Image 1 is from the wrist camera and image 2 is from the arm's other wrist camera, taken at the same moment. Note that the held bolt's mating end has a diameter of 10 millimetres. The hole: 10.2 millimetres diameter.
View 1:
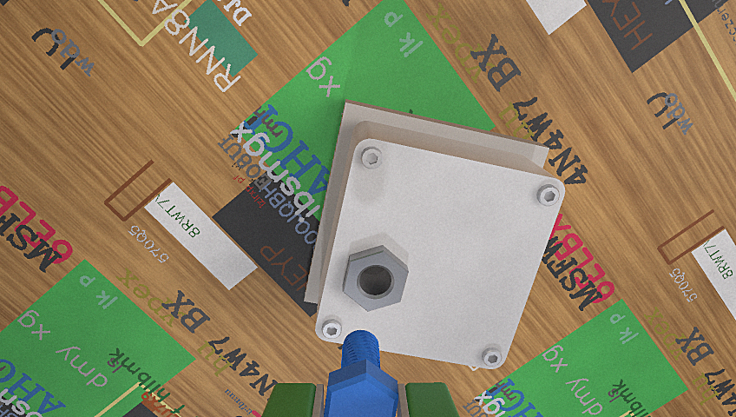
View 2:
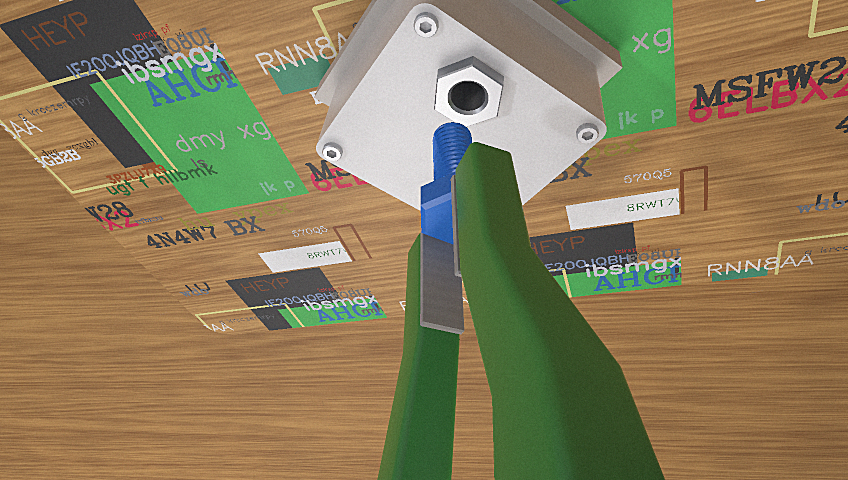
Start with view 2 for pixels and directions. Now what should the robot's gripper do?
Swing the held bolt's back end 6° to the left, pivoting on its tip. Move the held bolt 3 mm to the right and 7 mm further from the camera. Then push it straight in.
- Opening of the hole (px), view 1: (375, 282)
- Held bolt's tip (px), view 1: (360, 345)
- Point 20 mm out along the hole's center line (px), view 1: (379, 314)
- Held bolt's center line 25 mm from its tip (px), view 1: (360, 399)
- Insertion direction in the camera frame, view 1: [-0.04, -0.32, 0.95]
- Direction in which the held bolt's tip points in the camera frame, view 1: [-0.01, -0.23, 0.97]
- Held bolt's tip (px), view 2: (452, 136)
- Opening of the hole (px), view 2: (467, 98)
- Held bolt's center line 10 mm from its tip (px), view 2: (453, 163)
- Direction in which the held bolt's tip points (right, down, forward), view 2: [0.00, -0.75, 0.66]
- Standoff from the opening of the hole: 27 mm
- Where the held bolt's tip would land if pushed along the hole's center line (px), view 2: (458, 76)
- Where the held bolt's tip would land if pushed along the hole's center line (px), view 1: (358, 297)
